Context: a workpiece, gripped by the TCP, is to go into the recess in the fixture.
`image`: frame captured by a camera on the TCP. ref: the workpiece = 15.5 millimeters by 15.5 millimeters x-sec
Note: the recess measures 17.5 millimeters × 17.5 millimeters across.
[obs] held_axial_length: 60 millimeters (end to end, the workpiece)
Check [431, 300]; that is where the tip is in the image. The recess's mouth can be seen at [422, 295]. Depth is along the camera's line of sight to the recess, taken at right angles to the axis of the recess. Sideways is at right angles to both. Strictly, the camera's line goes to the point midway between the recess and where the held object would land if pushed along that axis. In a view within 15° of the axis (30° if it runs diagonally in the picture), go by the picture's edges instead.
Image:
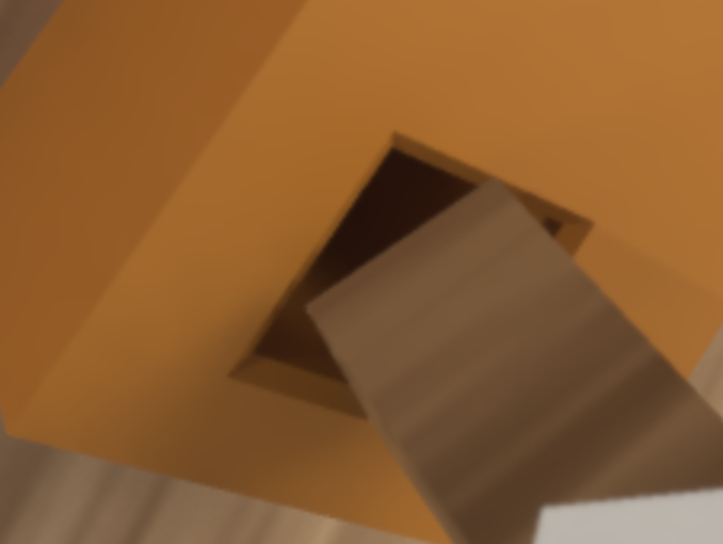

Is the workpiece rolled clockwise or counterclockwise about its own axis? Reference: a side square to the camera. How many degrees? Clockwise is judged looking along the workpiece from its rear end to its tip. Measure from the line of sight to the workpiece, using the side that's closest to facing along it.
Clockwise, 8°
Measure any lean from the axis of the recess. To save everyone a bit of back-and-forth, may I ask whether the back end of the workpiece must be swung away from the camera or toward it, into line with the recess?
Toward
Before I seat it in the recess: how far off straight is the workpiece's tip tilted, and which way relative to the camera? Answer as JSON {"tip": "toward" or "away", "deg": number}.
{"tip": "toward", "deg": 7}
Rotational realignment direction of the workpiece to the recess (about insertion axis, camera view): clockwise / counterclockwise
counterclockwise
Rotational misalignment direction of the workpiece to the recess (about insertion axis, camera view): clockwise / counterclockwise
clockwise
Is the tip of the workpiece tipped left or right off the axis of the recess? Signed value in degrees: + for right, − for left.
-3
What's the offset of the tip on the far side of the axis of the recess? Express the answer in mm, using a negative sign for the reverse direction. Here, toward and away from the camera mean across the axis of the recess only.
-0.2
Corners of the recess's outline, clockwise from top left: [398, 155], [571, 232], [445, 424], [257, 364]
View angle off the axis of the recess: 38°
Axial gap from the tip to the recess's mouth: 1.4 mm
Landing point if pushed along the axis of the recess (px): [425, 291]
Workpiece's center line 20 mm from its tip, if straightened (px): [540, 459]
